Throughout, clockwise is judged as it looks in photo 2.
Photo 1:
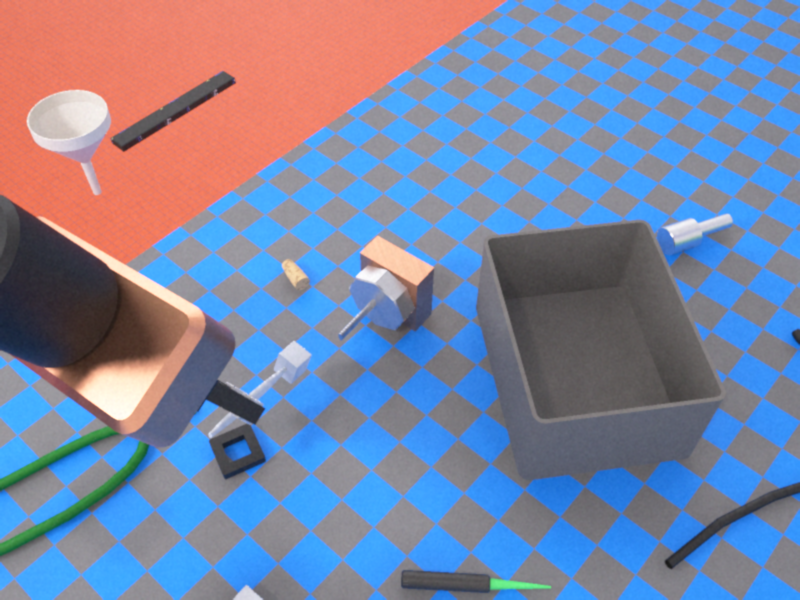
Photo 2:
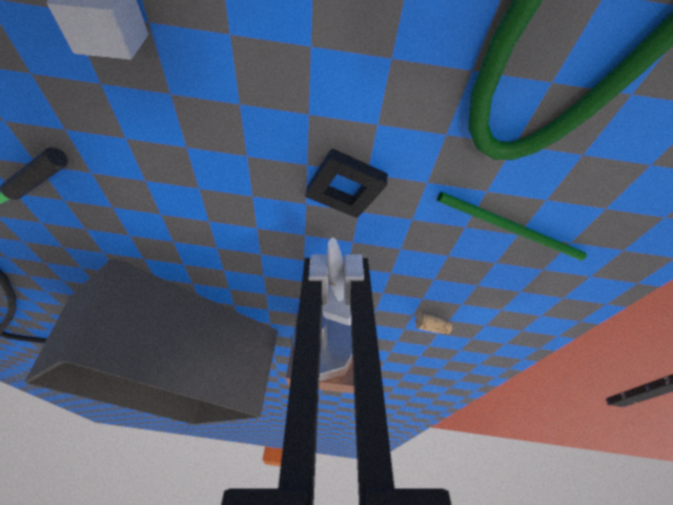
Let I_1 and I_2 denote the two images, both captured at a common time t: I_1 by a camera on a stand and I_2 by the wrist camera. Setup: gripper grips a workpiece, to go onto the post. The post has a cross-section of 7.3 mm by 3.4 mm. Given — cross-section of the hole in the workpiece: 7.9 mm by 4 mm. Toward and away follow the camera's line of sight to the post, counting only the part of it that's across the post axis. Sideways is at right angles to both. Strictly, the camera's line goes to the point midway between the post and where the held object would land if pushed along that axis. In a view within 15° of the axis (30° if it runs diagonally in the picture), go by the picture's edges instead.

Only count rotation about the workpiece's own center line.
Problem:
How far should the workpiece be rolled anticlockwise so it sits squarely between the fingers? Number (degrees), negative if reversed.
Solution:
19
